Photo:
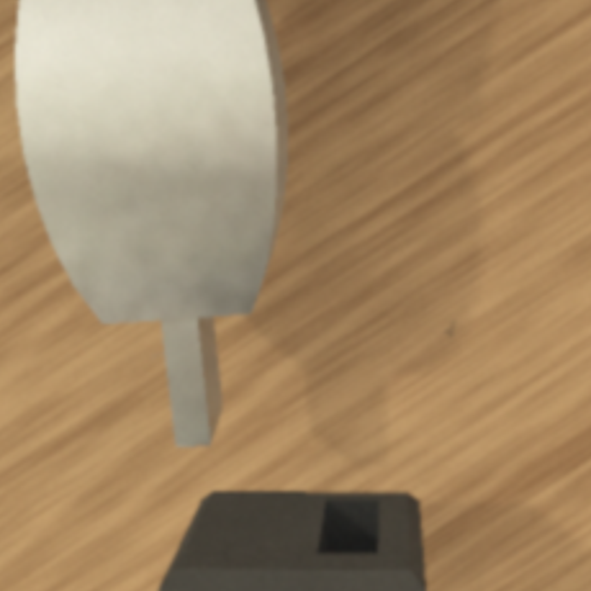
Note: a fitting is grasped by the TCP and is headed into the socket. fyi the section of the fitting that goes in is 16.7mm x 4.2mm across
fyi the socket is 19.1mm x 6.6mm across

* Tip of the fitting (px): (200, 428)
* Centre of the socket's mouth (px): (350, 524)
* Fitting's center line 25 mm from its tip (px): (179, 231)
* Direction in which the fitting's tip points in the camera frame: [0.07, 0.96, 0.29]
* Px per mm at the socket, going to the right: 8.6
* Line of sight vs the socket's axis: 71°
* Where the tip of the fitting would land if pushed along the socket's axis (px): (202, 483)

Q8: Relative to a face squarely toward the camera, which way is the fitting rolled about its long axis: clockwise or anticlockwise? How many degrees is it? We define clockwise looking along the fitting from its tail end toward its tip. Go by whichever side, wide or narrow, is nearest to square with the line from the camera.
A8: 8° clockwise

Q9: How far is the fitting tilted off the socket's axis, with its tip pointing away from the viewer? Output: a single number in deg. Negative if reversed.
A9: 2

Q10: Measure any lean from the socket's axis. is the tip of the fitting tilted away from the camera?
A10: yes

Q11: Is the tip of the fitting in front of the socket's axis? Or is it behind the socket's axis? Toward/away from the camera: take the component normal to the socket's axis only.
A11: Behind

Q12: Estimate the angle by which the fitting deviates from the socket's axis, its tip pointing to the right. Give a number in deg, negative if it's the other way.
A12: 4

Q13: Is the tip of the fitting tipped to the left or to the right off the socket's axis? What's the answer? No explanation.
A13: Right
